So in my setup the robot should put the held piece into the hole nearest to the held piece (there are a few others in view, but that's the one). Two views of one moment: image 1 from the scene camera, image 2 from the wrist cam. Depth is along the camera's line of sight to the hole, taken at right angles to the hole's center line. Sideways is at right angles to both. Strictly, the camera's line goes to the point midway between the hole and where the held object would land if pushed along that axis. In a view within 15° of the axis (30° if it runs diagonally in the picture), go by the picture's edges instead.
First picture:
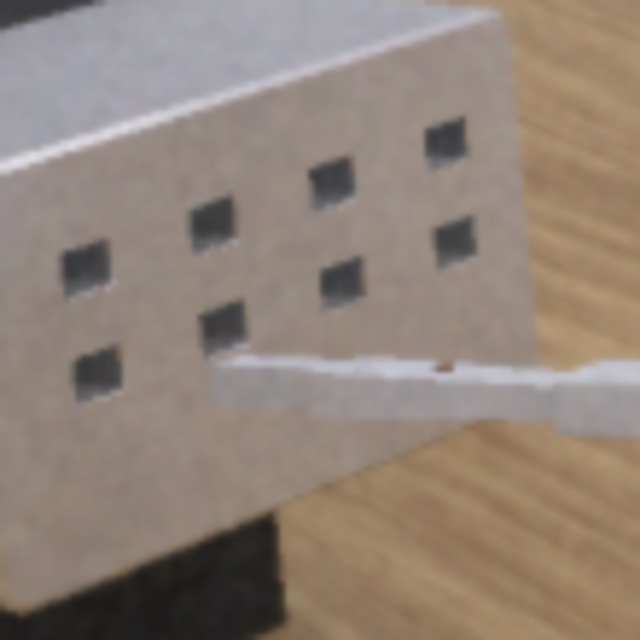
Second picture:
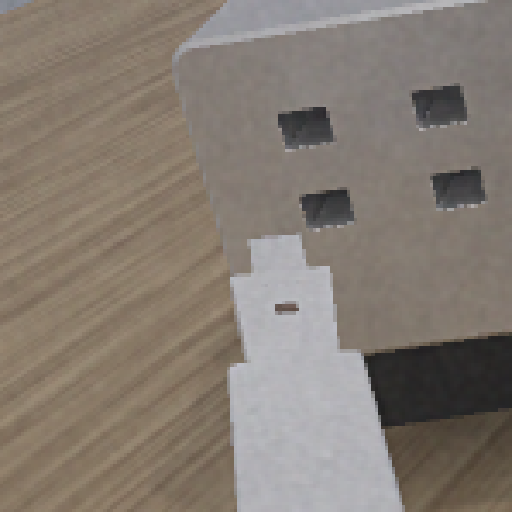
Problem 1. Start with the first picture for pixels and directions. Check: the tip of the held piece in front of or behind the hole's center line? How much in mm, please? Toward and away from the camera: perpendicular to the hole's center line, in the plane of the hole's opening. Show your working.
The first picture: tip at (224, 381), hole at (98, 375)
The second picture: tip at (276, 252), hole at (327, 209)
Let g be the gap along the axis, d the offset away from the first picture's camera, and s the offset downward in the first picture
s ≈ -1.1 mm
In the first picture it looks 8.7 mm out along the axis: 0.7 g + 0.72 d = 8.7
In the second picture it looks -2.1 mm across the axis (right is positive): 0.96 d + 0.29 s = -2.1
Solving: g = 14.3 mm, d = -1.9 mm
=> 1.9 mm in front
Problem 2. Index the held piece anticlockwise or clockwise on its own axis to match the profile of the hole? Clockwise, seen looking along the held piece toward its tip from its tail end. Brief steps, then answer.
Across its tip, its midline runs from (224, 359) to (225, 402)
Matched to the hole, that would run from (222, 360) to (226, 402)
So it's rolled about 9° clockwise
=> Anticlockwise
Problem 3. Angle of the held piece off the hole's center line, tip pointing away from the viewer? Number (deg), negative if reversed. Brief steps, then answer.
Tip at (224, 381)
30 mm back along its center line: (605, 398)
If it were straight, that would be at (537, 435)
The difference has a component of 73.4 px away from the viewer
At about 9.42 px/mm, that's 73.4 / 9.42 = 7.8 mm
Its tail end leans asin(7.8 / 30) = 15° that way, so its tip points toward the viewer
=> -15
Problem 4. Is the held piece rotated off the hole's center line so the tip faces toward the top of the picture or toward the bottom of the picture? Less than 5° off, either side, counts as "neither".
Down
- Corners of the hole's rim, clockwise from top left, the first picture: (71, 361), (119, 343), (124, 389), (77, 407)
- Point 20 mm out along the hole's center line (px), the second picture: (280, 296)
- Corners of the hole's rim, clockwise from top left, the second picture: (298, 195), (347, 188), (356, 222), (308, 230)
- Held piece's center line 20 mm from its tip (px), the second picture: (290, 340)
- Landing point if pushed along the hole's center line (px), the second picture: (310, 194)
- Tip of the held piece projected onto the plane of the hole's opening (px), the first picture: (83, 357)
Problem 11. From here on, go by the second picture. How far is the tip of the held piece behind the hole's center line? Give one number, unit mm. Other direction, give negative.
-0.5
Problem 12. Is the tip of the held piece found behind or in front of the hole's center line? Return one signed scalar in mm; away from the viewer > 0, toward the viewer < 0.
-0.5
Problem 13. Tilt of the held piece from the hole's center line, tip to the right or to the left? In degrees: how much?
12° left
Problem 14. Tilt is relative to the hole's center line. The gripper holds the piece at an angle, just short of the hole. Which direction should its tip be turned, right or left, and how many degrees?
Right, 12 degrees
